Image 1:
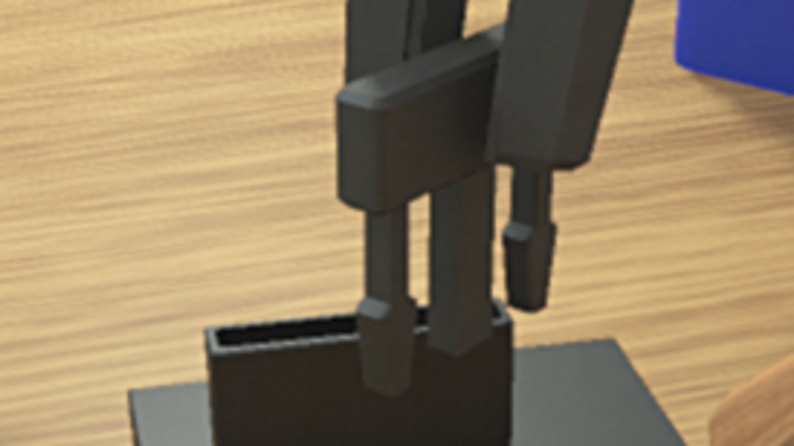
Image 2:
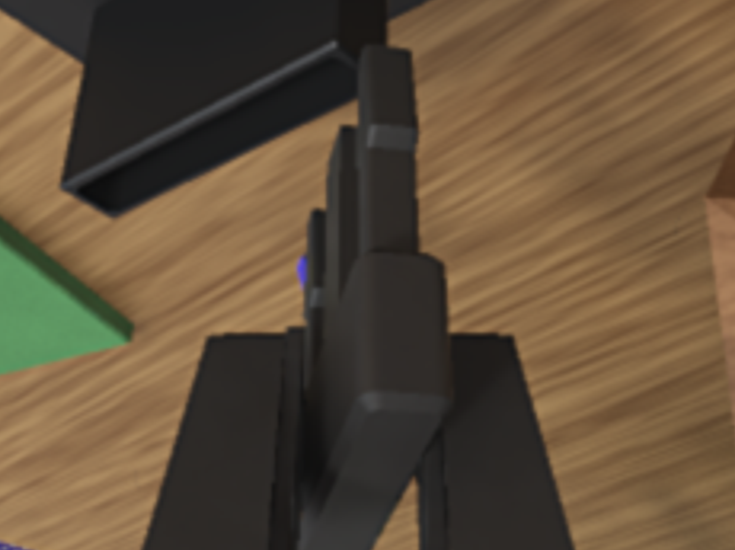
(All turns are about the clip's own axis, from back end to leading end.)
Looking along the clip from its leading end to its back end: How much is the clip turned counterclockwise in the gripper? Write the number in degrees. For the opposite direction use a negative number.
11.4
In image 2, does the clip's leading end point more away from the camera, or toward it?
away
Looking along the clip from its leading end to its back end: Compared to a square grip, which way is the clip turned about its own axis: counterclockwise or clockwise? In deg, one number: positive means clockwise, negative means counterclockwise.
-11.4
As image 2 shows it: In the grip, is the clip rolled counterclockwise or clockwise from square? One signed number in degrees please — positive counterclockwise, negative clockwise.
-11.4
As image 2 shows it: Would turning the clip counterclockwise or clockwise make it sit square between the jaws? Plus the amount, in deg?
counterclockwise, 11.4°
